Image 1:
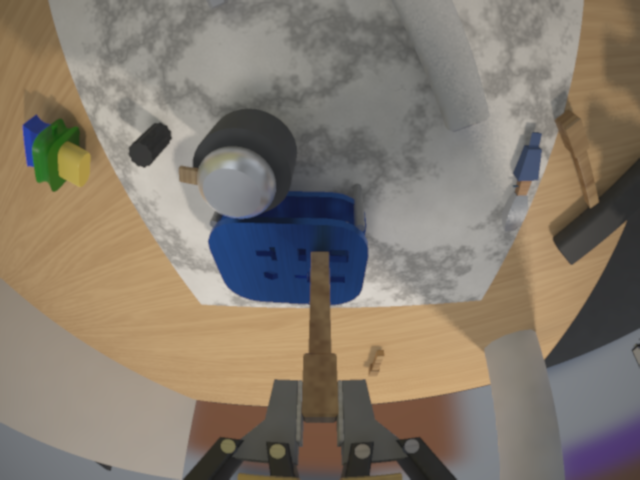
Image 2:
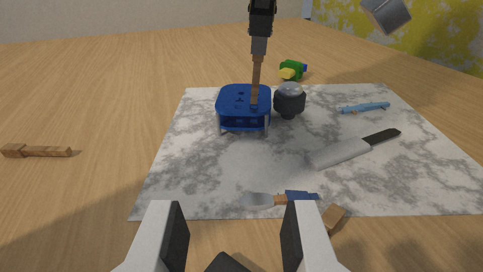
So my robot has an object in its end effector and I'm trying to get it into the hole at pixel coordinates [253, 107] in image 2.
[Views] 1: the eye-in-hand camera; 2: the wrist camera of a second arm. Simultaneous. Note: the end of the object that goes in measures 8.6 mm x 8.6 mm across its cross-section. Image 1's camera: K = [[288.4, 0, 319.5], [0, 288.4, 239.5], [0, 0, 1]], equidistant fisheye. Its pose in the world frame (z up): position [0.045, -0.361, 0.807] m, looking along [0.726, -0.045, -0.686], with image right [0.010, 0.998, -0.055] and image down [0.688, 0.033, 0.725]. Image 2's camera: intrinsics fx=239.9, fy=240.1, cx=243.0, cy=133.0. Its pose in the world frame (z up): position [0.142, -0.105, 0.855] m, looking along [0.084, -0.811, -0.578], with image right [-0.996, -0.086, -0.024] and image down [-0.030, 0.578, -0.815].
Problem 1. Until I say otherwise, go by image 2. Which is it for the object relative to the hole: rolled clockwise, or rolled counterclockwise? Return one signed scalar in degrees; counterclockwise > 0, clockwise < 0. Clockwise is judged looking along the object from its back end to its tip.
0

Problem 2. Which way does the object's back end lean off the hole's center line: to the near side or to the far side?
Near side

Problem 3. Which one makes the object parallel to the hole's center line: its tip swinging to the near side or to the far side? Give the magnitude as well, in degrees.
Near side, 3°

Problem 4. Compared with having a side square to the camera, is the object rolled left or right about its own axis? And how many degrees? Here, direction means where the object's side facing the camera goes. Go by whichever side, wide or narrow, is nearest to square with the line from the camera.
Hard to tell from this view: probably between 42° left and 25° right. I'd look again from closer, or from another side.

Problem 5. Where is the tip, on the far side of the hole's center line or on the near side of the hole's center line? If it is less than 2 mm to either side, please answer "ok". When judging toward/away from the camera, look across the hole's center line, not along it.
Far side

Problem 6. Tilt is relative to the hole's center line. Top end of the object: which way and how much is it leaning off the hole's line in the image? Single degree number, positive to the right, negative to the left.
5°

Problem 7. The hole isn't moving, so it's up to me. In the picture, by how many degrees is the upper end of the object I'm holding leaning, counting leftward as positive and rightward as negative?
-5°

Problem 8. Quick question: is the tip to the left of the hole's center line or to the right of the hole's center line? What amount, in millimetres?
0.0 mm
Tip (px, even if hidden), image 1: (320, 257)
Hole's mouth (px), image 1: (339, 256)
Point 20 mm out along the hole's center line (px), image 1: (338, 290)
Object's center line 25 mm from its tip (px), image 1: (320, 297)
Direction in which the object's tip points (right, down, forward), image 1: [0.00, -0.67, 0.75]
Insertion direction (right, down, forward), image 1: [0.06, -0.73, 0.69]
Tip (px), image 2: (253, 102)
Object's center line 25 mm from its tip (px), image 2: (255, 84)
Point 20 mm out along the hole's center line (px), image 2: (253, 91)
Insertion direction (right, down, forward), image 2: [0.02, 0.82, 0.58]
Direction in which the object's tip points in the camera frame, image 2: [-0.05, 0.78, 0.63]
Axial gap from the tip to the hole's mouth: 0.7 mm
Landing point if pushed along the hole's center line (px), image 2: (253, 103)
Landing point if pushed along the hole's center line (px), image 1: (320, 256)
